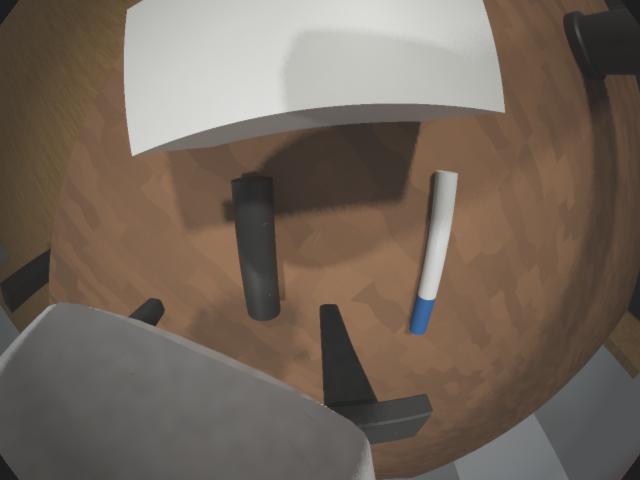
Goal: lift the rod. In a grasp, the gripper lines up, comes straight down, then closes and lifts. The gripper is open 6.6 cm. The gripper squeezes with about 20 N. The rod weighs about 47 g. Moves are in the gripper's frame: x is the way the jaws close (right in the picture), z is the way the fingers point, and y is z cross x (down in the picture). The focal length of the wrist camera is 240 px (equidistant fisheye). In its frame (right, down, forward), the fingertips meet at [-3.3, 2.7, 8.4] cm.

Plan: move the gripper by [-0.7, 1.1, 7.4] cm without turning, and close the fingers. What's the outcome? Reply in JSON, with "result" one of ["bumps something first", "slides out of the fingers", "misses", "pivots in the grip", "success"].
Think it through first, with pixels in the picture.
Open fingertips: [212, 254] and [305, 253]
Their height above the table: 1.4 cm
Way in: clear.
The fingers overlap it by 1.2 cm from their tips.
Width at the pads: 2.5 cm
Once gripped, the pads press on it about 5° from head-on.
Weight: about 47 g
Center of mass: [257, 252], 0.0 cm horizontally from the middle of where it's gripped
The pads can hold that.
Answer: {"result": "success"}
